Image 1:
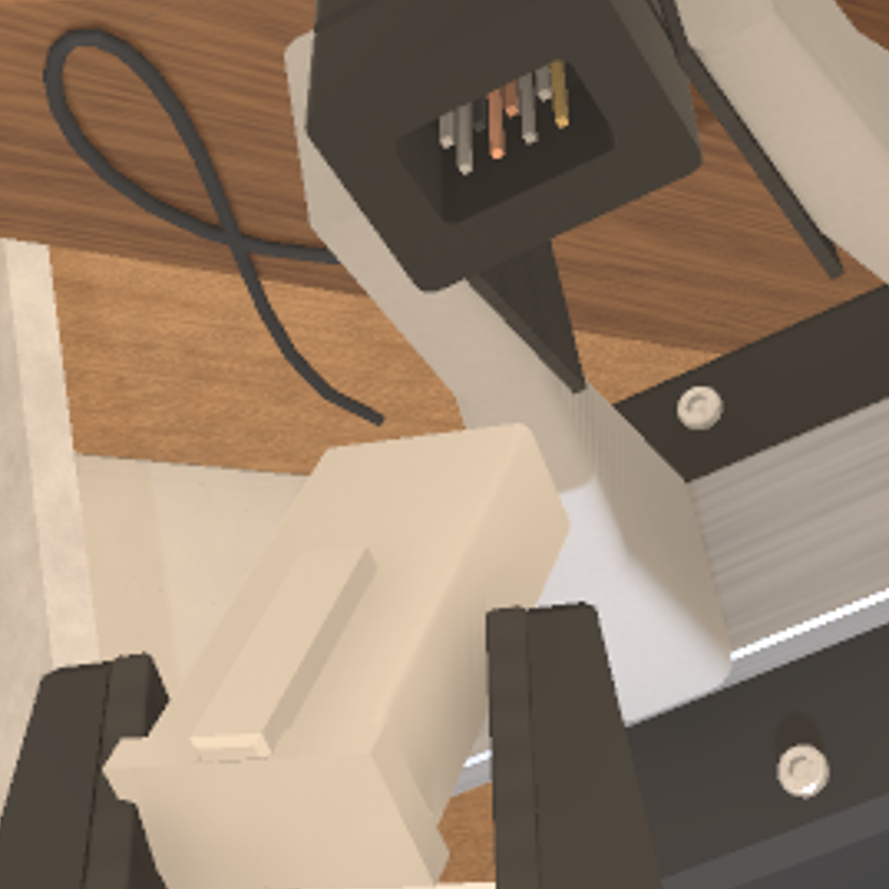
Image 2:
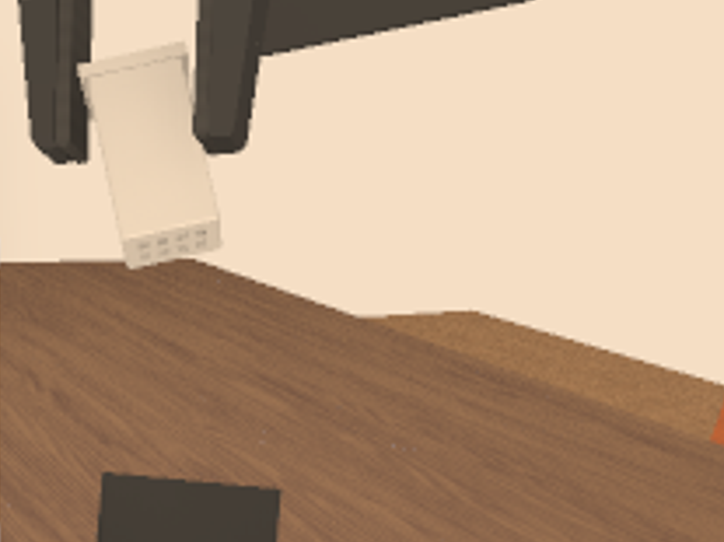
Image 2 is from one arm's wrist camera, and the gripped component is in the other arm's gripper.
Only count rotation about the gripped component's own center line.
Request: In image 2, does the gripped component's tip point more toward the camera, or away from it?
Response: toward
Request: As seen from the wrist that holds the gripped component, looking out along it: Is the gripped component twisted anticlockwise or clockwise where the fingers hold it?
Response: anticlockwise
